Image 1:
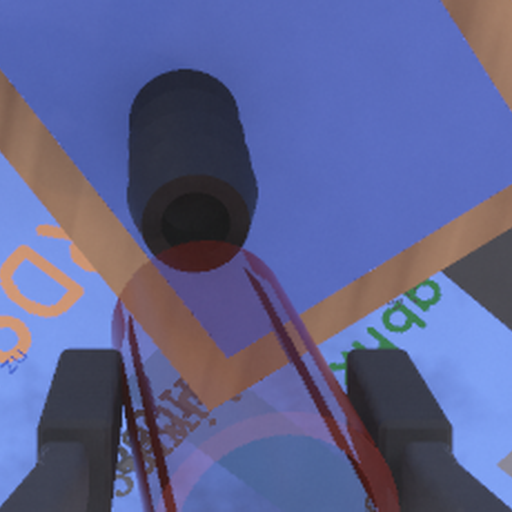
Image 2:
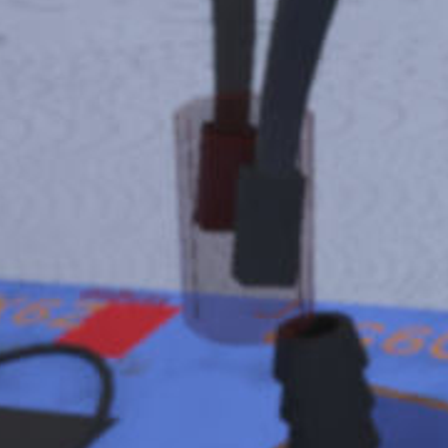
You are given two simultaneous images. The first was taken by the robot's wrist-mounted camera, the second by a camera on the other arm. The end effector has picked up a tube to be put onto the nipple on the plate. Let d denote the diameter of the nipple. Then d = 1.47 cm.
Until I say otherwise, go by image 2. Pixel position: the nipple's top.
[314, 326]
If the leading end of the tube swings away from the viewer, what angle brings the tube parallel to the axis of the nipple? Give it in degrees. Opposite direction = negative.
-6
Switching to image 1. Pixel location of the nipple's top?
[195, 224]
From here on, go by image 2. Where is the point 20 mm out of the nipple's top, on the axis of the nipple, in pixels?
[294, 199]
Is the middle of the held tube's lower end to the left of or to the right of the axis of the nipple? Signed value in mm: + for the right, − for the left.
-9.0
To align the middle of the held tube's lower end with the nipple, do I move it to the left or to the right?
right
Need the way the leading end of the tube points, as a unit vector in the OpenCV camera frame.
[-0.06, 0.88, 0.48]
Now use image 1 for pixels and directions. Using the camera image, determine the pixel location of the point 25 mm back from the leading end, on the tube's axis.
[258, 481]
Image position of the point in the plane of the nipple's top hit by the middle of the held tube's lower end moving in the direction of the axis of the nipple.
[197, 301]
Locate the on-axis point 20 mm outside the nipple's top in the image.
[208, 340]
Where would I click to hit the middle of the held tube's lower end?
[200, 325]
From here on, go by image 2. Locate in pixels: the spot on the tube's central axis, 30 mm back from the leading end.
[244, 120]
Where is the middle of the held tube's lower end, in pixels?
[249, 315]
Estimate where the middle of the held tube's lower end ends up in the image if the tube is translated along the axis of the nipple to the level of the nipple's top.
[253, 342]
